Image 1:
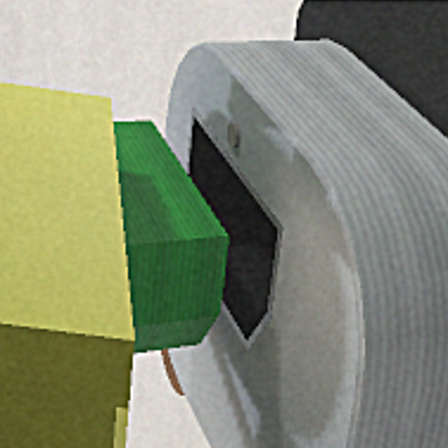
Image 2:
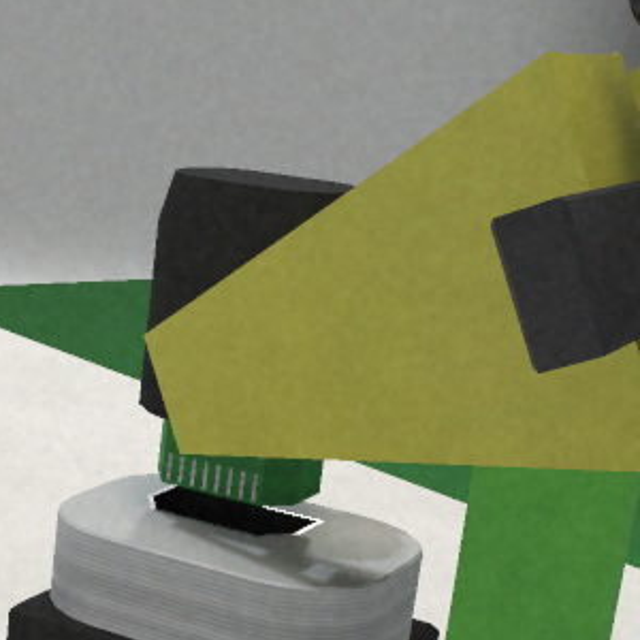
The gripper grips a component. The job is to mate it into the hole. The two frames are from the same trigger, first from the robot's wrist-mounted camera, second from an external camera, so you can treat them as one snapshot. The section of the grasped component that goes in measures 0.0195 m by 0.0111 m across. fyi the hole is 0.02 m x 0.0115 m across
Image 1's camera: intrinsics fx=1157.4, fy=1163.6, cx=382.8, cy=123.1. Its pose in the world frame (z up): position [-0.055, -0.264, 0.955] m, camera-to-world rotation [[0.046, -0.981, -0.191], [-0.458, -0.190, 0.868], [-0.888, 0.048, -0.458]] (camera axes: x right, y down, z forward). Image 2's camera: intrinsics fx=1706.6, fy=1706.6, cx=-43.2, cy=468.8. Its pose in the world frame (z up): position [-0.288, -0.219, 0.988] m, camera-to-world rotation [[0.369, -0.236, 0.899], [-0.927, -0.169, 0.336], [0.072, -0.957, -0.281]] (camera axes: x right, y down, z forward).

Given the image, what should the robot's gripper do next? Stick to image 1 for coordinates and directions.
It's lined up and straight, so slide it straight in.
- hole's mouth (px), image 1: (225, 231)
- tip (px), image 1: (182, 235)
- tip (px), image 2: (229, 485)
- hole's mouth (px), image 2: (226, 512)
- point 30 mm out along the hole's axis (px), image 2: (254, 279)
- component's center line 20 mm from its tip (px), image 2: (248, 330)
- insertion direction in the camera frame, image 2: [-0.07, 0.96, 0.28]
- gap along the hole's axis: 3.6 mm
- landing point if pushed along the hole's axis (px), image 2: (226, 512)
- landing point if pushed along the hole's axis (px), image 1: (225, 231)
